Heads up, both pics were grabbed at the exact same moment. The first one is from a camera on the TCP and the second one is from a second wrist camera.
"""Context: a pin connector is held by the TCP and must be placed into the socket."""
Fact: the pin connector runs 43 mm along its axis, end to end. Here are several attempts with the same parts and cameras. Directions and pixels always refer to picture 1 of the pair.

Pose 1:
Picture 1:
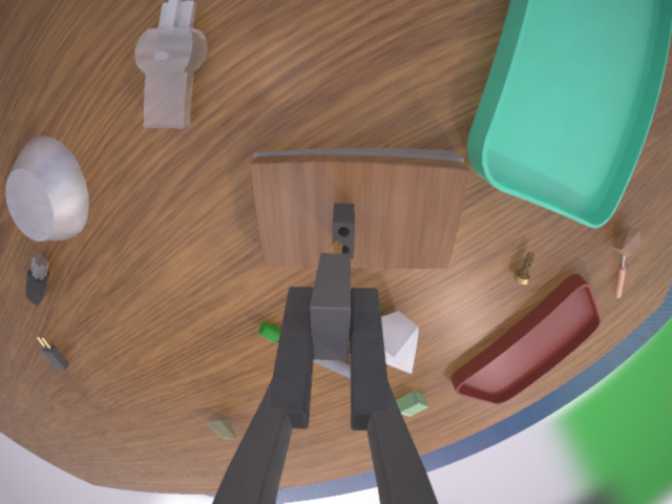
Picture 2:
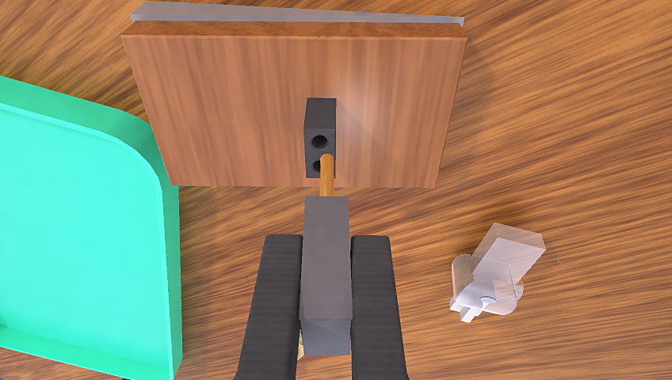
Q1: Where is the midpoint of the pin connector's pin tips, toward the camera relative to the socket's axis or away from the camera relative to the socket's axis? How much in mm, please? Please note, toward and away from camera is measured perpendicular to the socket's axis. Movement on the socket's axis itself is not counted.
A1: 1.1 mm away
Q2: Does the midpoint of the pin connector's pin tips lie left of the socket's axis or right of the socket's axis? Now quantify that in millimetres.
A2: 2.0 mm left

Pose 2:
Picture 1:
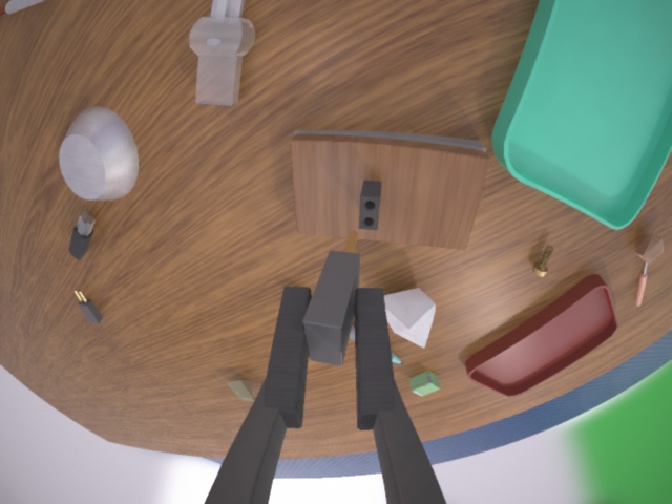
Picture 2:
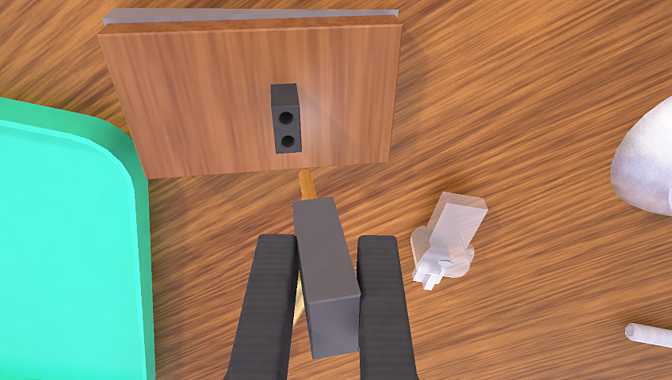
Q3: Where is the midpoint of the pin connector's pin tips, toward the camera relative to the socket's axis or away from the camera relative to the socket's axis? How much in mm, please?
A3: 2.2 mm toward
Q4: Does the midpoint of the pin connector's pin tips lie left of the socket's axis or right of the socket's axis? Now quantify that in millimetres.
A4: 3.7 mm left

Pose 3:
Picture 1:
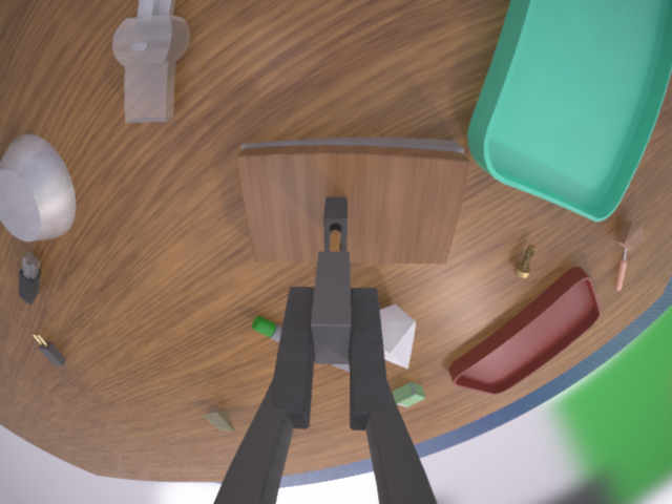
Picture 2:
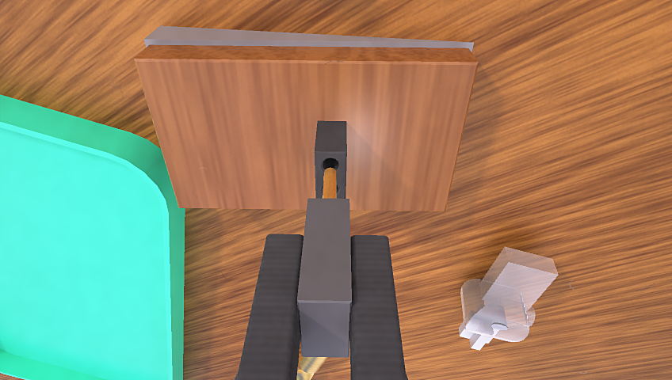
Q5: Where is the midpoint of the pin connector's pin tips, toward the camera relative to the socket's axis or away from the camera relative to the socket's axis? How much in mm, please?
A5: 0.0 mm
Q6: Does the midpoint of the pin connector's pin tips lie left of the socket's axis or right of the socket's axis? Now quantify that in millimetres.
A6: 0.0 mm

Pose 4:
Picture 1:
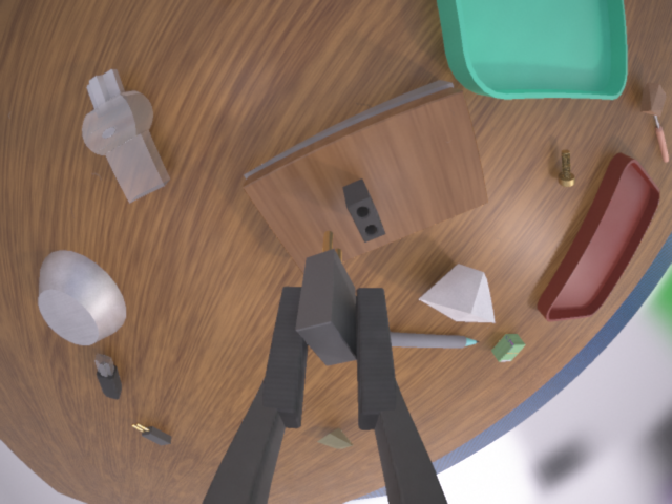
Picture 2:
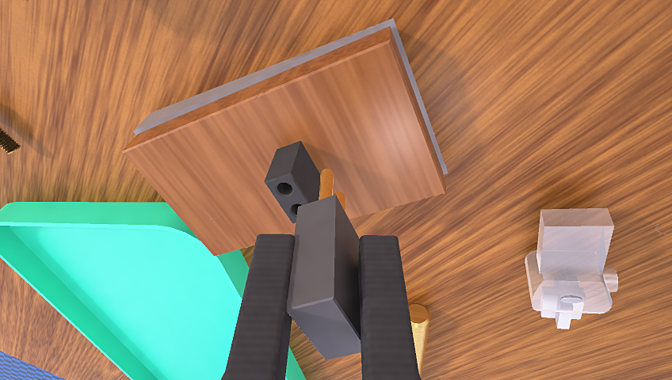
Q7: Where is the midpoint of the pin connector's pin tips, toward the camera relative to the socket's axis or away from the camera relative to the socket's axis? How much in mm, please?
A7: 5.2 mm away
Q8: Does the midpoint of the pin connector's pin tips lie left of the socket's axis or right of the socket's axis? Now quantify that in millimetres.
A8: 12.9 mm left

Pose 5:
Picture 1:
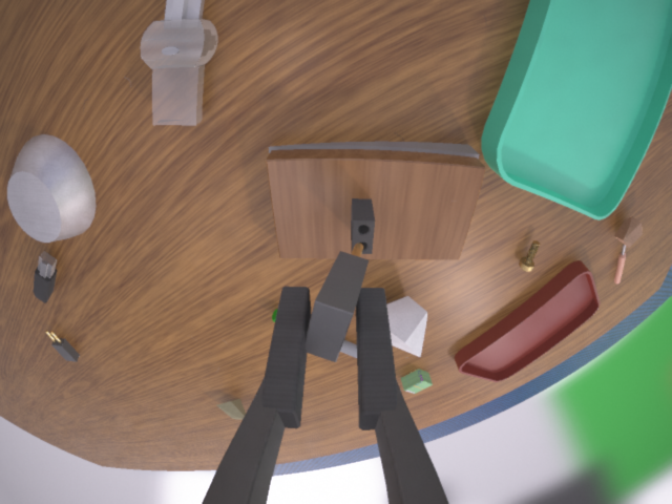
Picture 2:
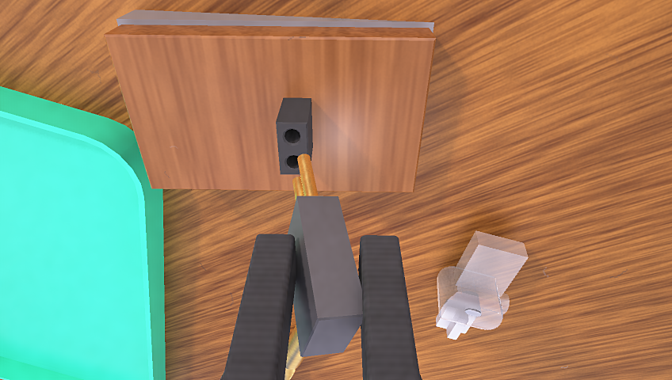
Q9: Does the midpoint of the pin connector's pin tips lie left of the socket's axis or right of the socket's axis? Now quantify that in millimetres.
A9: 3.0 mm left

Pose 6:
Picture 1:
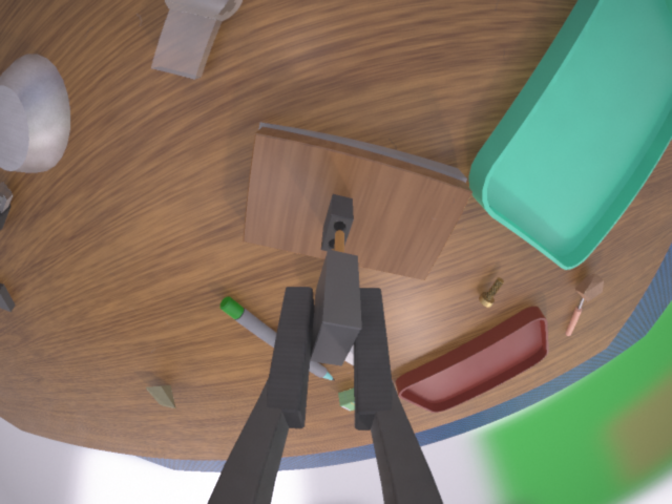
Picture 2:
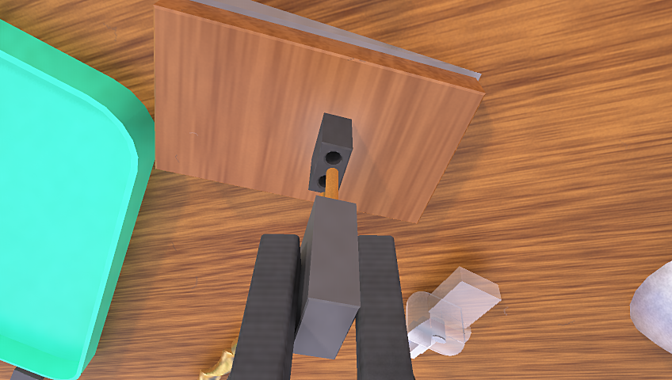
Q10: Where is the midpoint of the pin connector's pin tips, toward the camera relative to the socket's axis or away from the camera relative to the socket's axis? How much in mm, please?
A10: 0.5 mm toward
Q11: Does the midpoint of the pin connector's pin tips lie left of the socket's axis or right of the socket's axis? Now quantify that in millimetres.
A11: 0.1 mm right
